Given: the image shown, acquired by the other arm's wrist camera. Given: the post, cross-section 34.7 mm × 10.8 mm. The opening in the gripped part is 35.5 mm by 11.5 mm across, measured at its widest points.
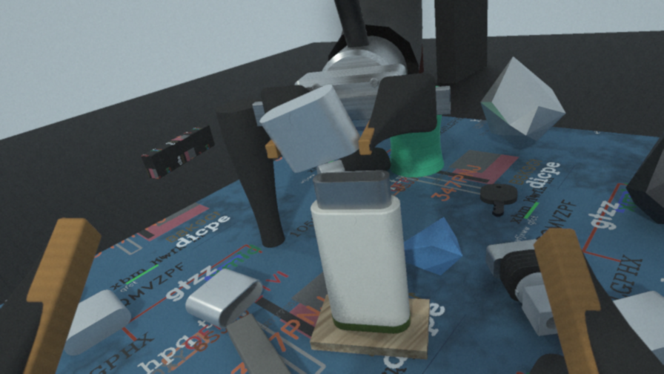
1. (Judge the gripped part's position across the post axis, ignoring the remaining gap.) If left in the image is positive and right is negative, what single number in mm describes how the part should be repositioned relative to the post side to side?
-9.2 mm
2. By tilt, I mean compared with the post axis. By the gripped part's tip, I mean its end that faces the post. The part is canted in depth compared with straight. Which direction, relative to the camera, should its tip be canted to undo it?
Toward the camera
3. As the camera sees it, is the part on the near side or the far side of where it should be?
the far side
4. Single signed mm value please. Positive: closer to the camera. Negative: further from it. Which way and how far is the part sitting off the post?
-13.2
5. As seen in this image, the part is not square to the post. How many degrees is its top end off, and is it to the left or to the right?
19.9 degrees, to the left
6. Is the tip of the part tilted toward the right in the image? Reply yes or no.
yes
